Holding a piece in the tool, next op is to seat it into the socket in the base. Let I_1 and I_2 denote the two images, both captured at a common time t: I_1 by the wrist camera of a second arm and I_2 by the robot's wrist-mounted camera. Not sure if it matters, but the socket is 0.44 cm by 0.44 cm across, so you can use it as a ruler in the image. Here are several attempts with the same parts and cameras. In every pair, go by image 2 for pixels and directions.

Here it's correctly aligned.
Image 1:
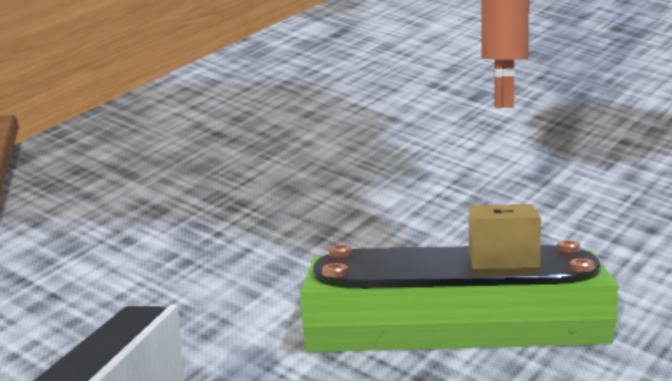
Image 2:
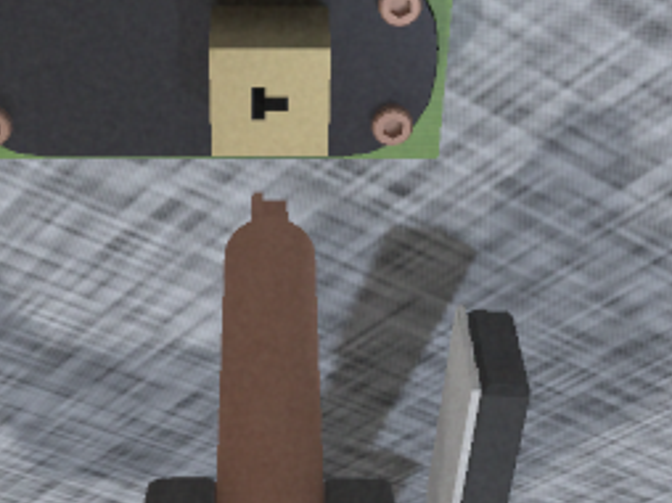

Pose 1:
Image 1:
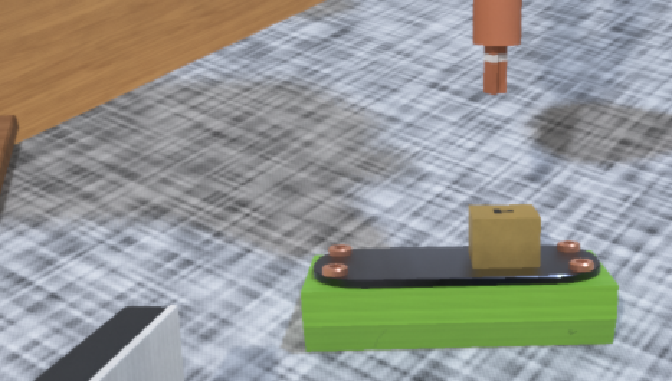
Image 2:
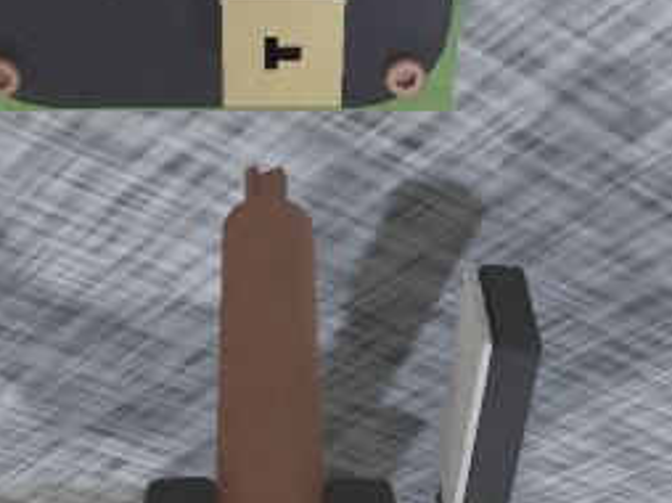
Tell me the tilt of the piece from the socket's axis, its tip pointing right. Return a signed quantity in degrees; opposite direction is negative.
0
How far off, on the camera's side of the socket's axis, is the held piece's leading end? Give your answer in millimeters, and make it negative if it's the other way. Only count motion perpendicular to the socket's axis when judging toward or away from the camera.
-0.7
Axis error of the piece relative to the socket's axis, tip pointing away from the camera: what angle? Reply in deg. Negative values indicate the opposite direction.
-3
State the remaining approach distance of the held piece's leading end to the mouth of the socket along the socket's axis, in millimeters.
26.1 mm

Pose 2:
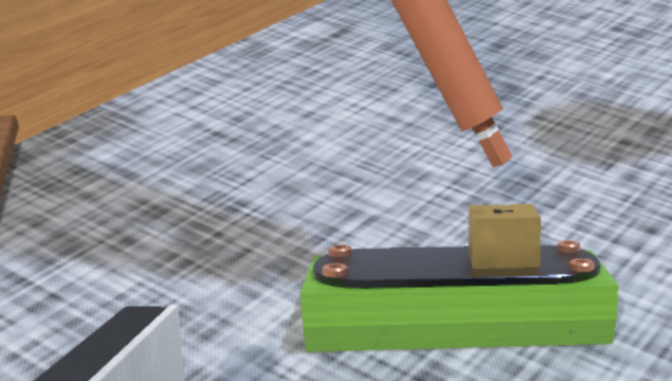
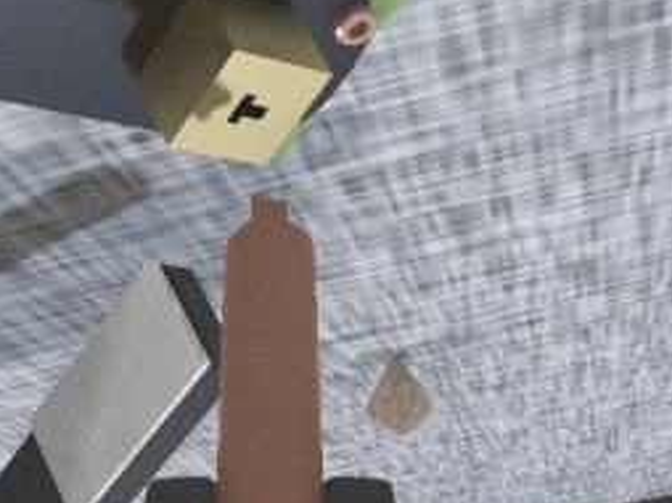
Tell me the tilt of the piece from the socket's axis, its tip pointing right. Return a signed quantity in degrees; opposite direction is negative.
15
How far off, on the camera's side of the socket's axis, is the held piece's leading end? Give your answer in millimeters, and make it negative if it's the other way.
-2.0
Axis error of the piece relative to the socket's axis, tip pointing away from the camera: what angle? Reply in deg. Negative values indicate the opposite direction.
25
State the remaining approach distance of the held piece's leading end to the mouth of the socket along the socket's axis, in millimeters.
11.7 mm
